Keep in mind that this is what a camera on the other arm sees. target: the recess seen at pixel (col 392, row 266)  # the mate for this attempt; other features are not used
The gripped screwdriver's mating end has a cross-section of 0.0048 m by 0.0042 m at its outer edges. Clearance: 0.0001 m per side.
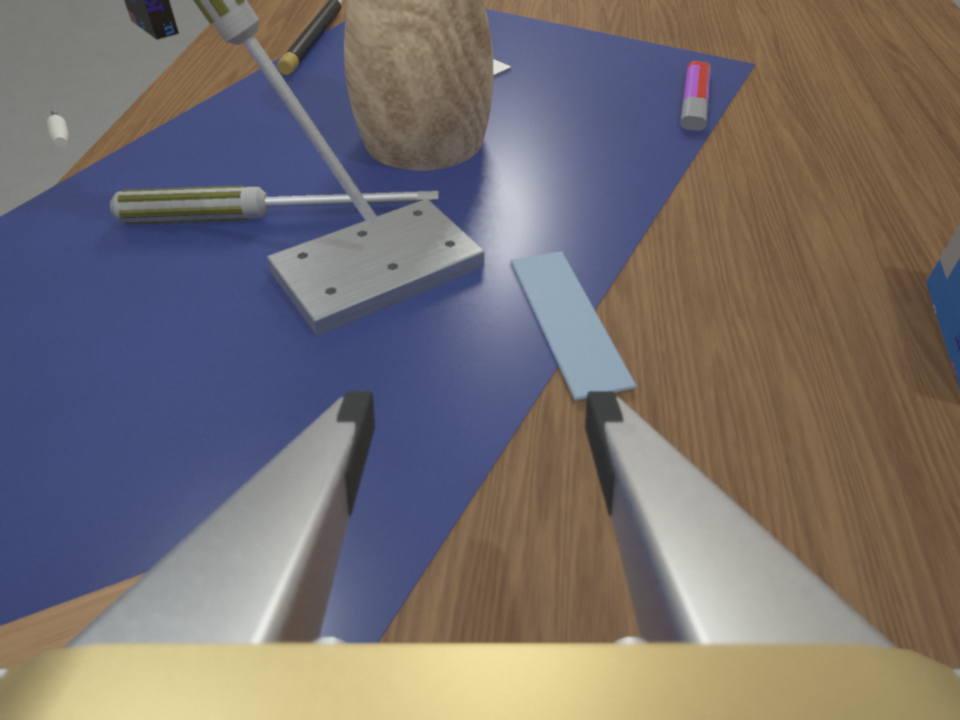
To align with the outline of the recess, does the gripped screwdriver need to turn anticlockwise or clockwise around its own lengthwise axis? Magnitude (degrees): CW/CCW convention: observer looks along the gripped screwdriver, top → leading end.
Unclear from this view: somewhere between 9 deg clockwise and 24 deg anticlockwise. A closer look or another angle would help.
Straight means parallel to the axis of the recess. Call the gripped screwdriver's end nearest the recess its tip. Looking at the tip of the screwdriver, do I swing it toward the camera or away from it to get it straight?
Away
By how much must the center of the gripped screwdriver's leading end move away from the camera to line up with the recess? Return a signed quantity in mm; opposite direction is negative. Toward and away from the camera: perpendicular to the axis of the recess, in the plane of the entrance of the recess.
-11
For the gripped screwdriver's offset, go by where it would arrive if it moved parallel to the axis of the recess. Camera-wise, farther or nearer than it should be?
Farther
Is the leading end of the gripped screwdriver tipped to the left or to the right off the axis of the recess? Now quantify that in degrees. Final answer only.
26 deg right
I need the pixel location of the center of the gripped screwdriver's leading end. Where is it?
x=373, y=222
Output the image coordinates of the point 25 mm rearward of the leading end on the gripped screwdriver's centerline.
x=339, y=171
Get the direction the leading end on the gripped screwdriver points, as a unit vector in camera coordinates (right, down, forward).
[0.47, 0.70, 0.53]
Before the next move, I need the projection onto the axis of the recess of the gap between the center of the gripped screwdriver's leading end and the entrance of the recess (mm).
15
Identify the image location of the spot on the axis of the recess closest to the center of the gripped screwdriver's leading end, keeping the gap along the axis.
x=389, y=236
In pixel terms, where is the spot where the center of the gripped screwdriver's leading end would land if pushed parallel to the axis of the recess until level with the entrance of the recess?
x=377, y=251
